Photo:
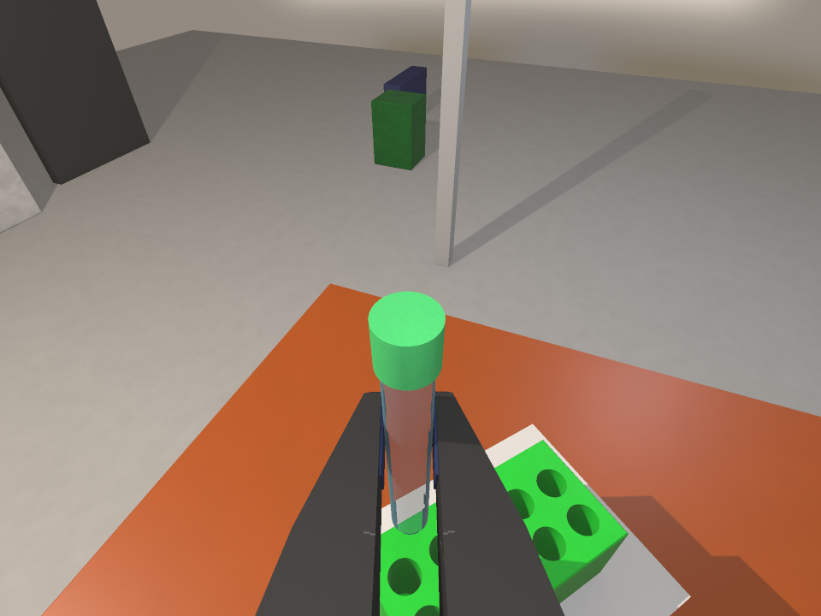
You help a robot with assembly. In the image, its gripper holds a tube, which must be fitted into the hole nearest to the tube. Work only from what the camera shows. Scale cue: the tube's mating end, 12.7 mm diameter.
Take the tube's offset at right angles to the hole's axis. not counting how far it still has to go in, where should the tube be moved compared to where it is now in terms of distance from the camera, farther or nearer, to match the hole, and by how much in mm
nearer, 3.9 mm

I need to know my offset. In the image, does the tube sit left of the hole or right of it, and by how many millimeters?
Right of it, 2.2 mm

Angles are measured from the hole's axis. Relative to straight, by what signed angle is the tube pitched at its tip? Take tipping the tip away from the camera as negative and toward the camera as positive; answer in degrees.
-3°

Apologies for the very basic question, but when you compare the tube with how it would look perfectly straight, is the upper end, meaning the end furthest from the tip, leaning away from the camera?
No

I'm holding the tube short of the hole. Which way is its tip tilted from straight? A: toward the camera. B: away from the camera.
B
